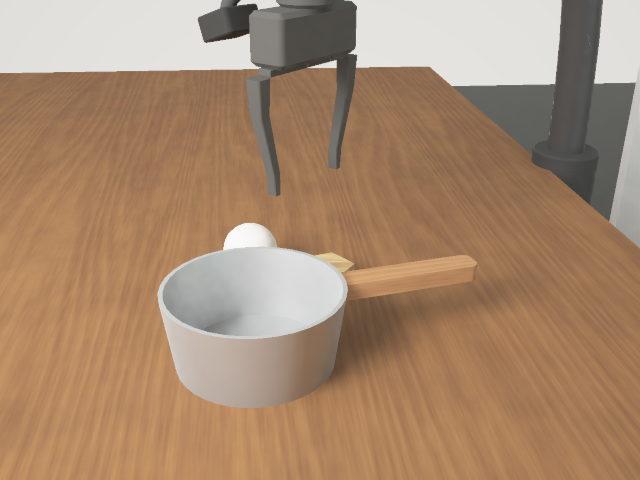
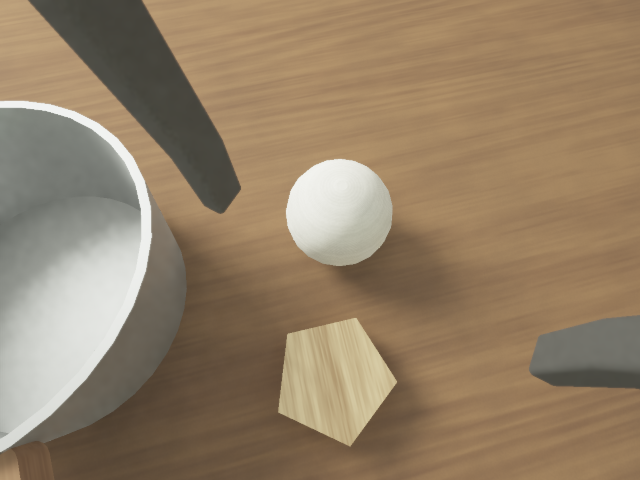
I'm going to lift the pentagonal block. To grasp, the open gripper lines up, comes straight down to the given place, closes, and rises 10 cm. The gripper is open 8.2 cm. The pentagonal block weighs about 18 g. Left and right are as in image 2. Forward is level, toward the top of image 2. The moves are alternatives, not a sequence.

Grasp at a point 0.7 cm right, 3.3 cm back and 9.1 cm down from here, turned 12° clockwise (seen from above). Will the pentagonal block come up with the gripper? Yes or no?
No

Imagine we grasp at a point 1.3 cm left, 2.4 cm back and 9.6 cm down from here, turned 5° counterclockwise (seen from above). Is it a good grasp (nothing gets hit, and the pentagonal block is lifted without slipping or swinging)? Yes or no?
Yes

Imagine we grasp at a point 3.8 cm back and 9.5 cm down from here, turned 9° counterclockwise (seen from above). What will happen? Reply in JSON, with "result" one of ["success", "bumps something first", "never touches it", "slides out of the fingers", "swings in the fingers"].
{"result": "success"}
